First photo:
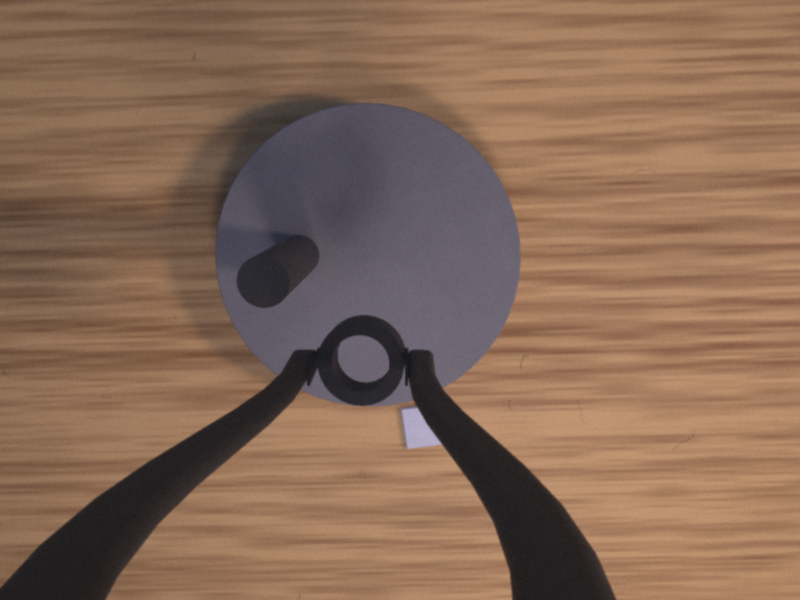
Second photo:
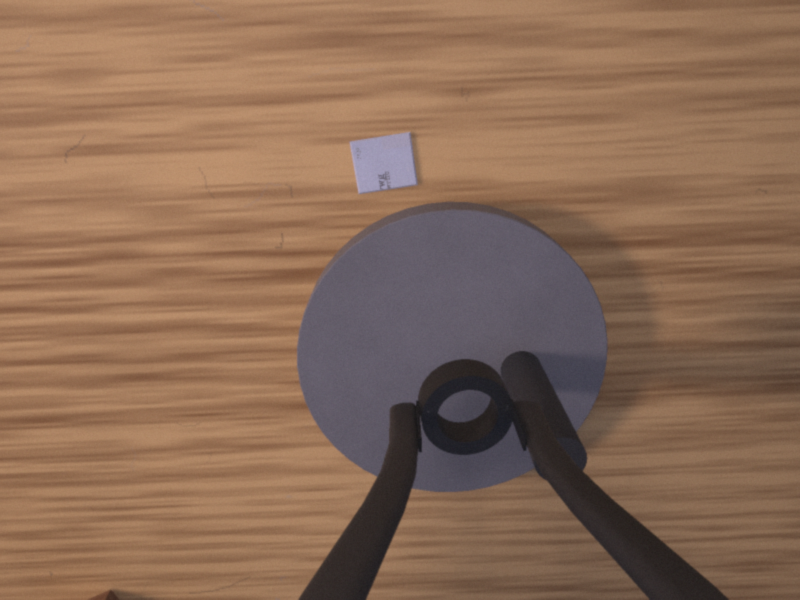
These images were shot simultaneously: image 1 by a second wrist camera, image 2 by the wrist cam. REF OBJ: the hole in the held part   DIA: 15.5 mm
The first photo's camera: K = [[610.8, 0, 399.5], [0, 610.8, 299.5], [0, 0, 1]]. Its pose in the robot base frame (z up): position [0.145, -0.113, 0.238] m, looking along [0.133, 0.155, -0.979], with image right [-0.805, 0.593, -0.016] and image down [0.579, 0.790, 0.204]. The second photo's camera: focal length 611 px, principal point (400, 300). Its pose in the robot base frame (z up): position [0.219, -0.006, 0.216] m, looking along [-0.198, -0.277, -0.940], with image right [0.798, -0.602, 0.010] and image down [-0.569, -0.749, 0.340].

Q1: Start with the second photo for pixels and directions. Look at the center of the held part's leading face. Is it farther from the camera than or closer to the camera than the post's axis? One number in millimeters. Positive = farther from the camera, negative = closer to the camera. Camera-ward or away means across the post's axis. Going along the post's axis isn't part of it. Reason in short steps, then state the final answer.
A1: The second photo: leading end at (461, 397), post at (560, 460)
The first photo: leading end at (364, 355), post at (263, 281)
Let g be the gap along the axis, d the offset away from the second photo's camera, and s the offset to the right in the second photo
s ≈ -19.8 mm
In the second photo it looks -23.6 mm out along the axis: 0.61 g + 0.79 d + 0.07 s = -23.6
In the first photo it looks 33.4 mm across the axis (down is positive): -0.96 d - 0.3 s = 33.4
Solving: g = 0.6 mm, d = -28.6 mm
Final answer: -28.6
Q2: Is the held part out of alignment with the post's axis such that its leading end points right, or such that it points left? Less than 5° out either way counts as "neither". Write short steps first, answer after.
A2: Leading end at (461, 397)
10 mm back along its center line: (468, 419)
If it were straight, that would be at (466, 417)
The difference has a component of 1.7 px right
At about 4.01 px/mm, that's 1.7 / 4.01 = 0.4 mm
Its tail end leans asin(0.4 / 10) = 2° that way, so its leading end points left
Final answer: neither
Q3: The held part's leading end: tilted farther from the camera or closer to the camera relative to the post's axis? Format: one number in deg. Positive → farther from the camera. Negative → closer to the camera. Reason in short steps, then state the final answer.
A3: If it were straight, the held part would be seen about 30° from end-on
It's seen about 33° from end-on
Its tail end leans 33 - 30 = 3° farther from the camera, so its leading end points closer to the camera
Final answer: -3
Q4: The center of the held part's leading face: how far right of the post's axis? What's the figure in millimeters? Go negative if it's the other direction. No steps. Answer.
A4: -19.8
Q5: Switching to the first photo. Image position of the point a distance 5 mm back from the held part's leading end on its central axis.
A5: (362, 360)
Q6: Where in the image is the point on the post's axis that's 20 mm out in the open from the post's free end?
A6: (244, 296)
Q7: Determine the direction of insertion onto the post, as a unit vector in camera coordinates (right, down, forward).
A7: [0.02, -0.20, 0.98]
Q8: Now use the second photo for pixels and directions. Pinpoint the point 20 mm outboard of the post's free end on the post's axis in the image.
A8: (581, 508)
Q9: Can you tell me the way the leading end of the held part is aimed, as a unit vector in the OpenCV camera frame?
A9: [-0.07, -0.39, 0.92]
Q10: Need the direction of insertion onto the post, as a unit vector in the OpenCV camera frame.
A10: [-0.01, -0.34, 0.94]
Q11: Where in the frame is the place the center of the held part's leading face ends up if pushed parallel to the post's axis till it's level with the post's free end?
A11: (461, 395)
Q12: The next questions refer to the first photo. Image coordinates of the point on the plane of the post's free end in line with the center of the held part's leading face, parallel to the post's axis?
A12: (365, 354)
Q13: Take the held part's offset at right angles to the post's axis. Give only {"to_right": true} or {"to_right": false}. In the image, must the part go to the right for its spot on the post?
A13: {"to_right": false}
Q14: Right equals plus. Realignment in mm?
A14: -28.1 mm
